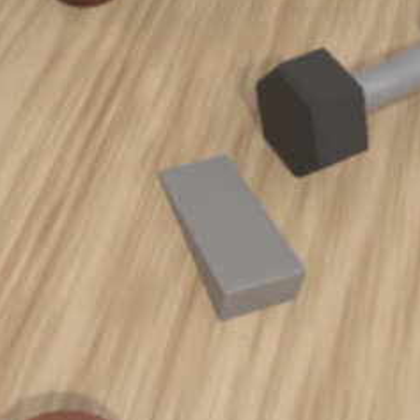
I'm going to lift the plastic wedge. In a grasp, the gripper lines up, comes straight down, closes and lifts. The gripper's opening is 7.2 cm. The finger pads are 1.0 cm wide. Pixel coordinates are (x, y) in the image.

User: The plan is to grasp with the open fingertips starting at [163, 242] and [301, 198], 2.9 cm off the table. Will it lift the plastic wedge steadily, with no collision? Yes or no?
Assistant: No
